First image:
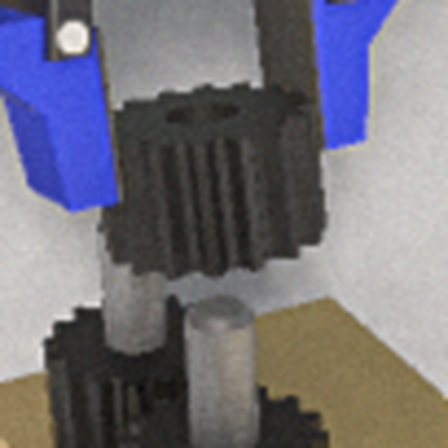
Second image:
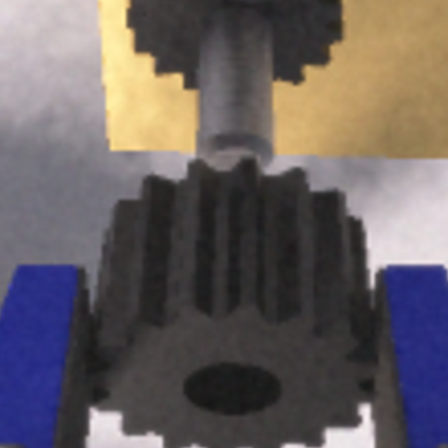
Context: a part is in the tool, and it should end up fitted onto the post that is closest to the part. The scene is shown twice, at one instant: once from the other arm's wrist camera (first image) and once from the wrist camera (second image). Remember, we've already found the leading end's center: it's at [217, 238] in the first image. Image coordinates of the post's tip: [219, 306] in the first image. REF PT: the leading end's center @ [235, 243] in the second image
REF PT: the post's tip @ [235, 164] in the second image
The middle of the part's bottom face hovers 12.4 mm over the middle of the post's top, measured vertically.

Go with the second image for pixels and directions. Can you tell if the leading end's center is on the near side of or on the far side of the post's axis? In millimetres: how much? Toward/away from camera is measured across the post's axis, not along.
Far side, 0.1 mm
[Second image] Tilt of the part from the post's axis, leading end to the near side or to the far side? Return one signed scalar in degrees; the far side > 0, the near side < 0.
7.7
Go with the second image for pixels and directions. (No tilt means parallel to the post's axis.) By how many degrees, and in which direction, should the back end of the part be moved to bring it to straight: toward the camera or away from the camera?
7.7°, away from the camera
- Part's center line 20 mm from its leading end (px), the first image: [202, 118]
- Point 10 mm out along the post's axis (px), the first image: [217, 252]
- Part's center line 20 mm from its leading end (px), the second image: [232, 382]
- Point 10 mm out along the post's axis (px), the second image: [235, 226]
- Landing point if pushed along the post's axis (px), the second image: [235, 165]
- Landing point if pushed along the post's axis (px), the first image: [219, 307]
